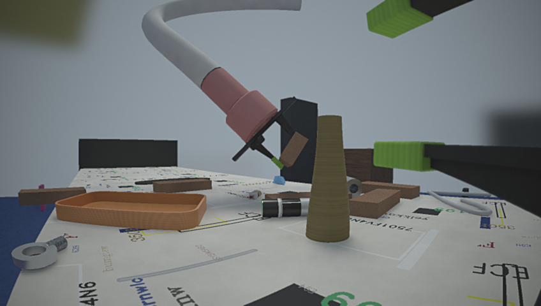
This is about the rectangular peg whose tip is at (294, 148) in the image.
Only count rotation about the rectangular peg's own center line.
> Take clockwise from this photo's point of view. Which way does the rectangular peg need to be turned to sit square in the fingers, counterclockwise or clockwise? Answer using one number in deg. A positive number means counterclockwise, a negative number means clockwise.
-12

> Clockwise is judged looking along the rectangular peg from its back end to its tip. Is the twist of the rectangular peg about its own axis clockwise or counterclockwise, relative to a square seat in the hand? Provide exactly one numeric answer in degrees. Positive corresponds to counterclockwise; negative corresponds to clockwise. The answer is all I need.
-12

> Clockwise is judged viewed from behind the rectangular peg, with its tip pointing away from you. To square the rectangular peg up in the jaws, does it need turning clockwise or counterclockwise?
Counterclockwise

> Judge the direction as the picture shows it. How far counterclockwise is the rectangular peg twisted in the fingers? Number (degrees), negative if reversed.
12
